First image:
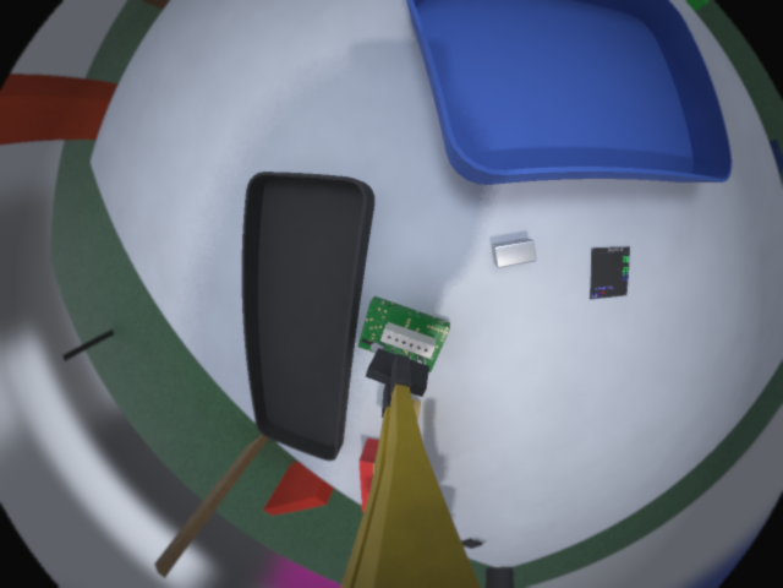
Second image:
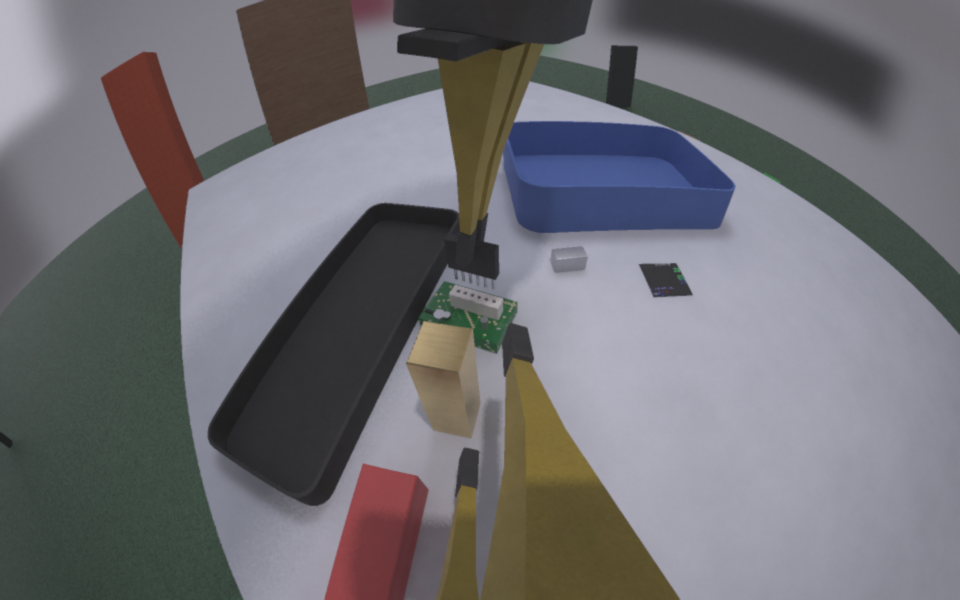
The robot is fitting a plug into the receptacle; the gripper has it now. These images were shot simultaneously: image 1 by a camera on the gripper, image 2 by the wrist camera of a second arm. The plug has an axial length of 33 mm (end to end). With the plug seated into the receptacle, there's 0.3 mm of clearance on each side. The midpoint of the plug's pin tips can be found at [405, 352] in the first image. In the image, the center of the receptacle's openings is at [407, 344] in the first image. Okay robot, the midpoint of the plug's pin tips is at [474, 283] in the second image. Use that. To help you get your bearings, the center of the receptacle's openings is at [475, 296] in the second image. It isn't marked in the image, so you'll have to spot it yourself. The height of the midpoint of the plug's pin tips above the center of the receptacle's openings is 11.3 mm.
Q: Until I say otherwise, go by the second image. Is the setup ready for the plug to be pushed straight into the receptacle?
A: Yes. It's lined up and straight, so guide it straight in.
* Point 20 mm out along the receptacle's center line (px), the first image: [403, 359]
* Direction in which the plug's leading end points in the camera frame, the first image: [0.20, -0.29, 0.93]
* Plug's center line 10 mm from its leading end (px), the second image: [473, 271]
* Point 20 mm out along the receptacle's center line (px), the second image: [473, 273]
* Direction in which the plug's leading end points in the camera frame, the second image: [0.06, 0.67, 0.74]
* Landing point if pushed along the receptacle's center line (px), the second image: [475, 295]
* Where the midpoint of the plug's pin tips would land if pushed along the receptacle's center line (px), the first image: [407, 343]
